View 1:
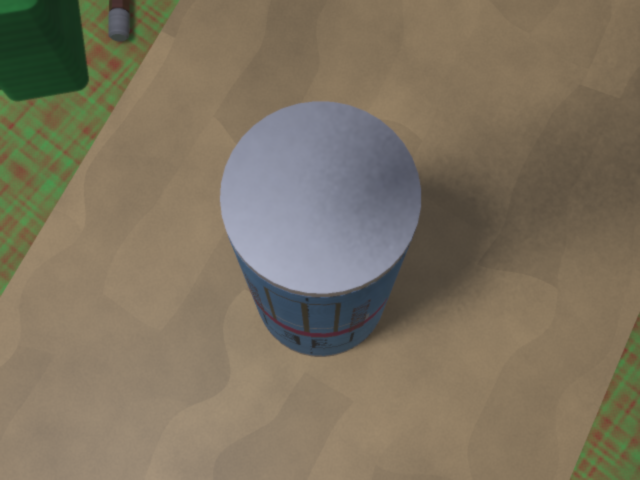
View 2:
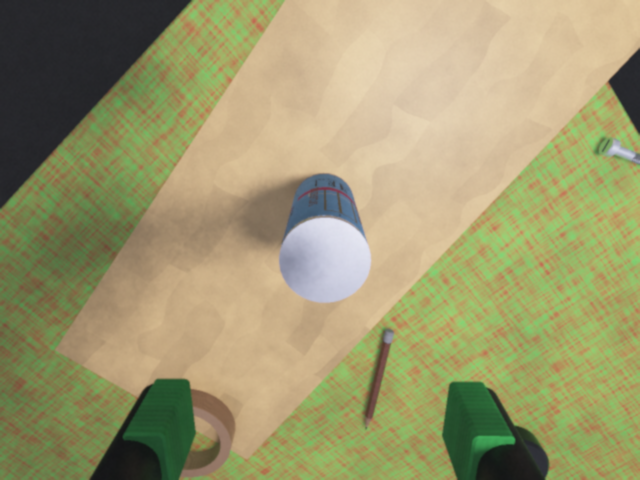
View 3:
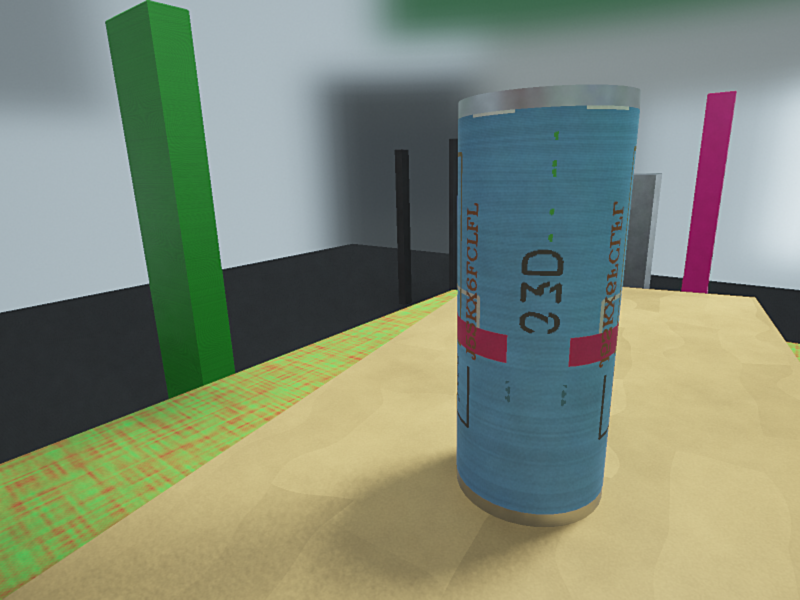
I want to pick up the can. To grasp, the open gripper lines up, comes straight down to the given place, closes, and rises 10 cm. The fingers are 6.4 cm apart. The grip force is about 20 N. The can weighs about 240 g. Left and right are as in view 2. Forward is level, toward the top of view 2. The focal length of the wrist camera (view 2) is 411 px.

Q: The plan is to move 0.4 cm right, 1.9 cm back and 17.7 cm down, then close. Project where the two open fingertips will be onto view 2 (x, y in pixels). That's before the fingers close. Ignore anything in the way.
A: [279, 239] and [374, 240]

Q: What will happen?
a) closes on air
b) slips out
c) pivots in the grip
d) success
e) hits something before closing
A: d
